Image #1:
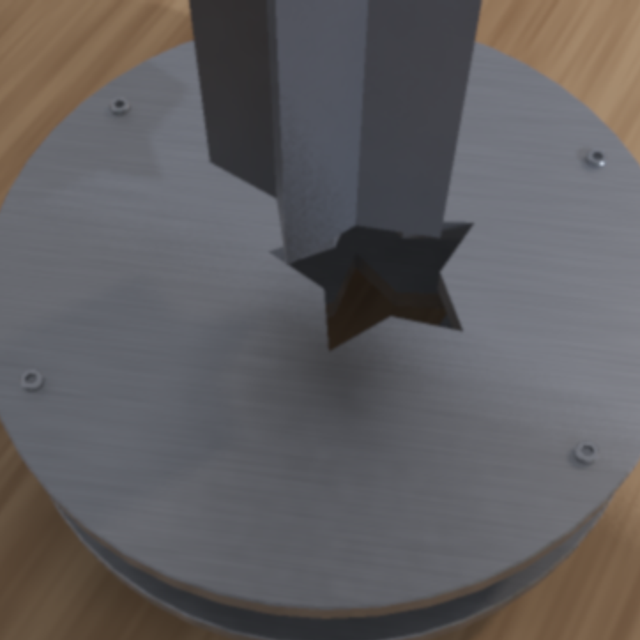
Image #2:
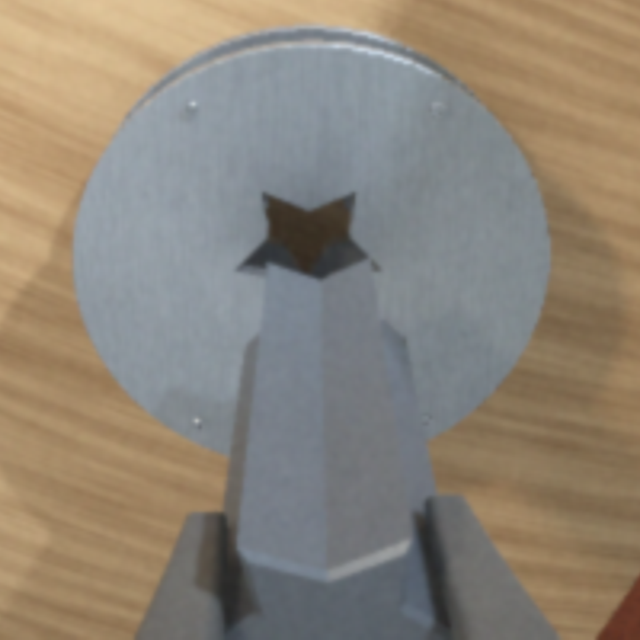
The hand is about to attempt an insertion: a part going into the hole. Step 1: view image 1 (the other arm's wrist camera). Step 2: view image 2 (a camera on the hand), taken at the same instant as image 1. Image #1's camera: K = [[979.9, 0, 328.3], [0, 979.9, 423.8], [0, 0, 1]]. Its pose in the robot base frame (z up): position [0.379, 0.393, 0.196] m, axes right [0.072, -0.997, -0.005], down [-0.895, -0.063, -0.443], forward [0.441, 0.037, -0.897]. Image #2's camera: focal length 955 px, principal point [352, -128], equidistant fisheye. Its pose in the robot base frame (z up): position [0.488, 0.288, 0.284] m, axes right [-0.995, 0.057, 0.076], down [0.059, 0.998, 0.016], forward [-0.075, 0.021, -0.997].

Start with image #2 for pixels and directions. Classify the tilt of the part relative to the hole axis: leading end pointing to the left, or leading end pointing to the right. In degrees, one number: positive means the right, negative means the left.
+2

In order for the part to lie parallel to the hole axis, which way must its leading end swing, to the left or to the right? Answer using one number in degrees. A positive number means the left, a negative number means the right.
+2

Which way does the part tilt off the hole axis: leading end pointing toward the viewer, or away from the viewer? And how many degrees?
away, 1 deg

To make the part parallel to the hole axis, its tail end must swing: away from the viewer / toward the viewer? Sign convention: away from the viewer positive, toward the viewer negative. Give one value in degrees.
+1

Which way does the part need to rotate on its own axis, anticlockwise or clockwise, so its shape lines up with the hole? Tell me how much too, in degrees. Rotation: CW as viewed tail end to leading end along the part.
clockwise, 4 deg

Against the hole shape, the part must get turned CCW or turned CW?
CW

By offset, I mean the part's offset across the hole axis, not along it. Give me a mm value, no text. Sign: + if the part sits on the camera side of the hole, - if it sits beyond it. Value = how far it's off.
-7.6

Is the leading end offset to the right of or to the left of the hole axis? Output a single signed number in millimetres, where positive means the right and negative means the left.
+2.0

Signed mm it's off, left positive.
-2.0 mm

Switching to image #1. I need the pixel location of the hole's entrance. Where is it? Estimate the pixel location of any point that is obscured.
[378, 264]

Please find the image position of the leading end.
[337, 176]

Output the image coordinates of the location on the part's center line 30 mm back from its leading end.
[342, 21]

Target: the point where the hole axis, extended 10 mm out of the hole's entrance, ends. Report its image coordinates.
[380, 231]

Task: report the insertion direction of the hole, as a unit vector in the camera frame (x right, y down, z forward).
[0.01, 0.44, 0.90]

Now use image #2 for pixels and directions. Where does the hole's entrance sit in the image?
[308, 250]

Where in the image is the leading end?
[323, 319]

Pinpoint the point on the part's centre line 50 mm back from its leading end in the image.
[326, 429]

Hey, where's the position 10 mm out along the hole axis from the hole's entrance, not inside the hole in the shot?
[310, 265]

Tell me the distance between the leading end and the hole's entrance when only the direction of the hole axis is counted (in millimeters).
26.6 mm

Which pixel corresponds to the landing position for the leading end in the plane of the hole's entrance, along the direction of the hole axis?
[318, 274]

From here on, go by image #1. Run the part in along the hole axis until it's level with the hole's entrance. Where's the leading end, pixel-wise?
[337, 271]
